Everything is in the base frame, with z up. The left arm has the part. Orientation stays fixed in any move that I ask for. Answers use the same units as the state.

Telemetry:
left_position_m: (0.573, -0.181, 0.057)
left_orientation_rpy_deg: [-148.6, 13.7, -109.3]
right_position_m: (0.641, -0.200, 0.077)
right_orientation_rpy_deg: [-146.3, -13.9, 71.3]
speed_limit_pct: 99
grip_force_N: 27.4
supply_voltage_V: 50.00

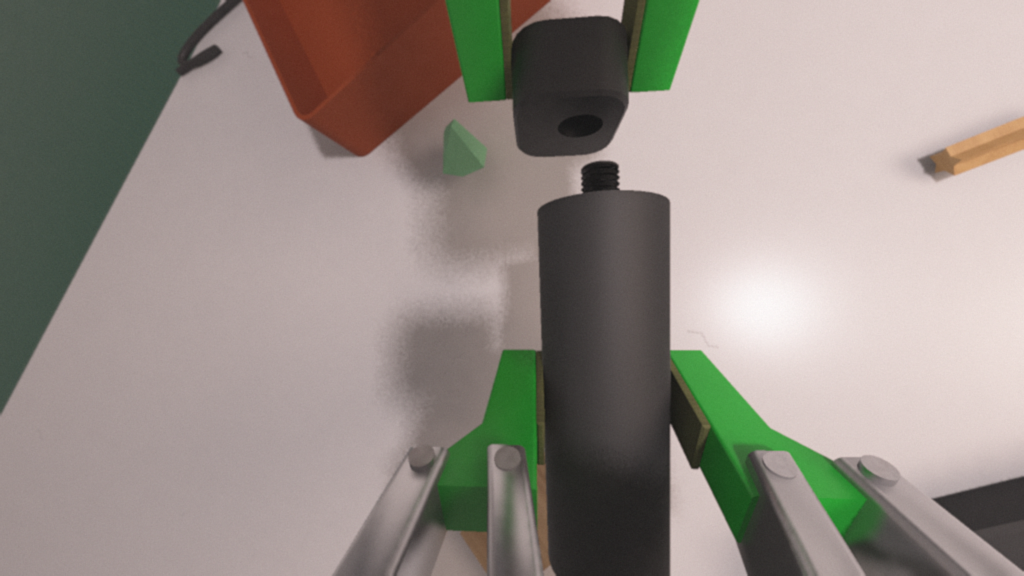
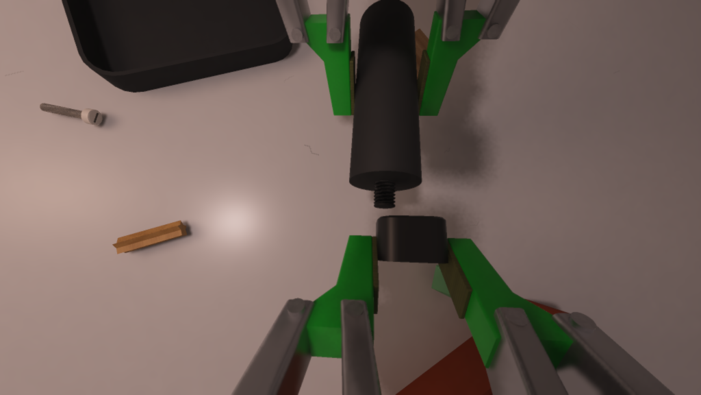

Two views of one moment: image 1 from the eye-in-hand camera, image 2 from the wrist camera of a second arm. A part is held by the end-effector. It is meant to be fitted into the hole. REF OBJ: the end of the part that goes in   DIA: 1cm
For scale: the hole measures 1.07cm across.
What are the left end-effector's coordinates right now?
(0.573, -0.181, 0.057)

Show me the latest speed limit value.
99%
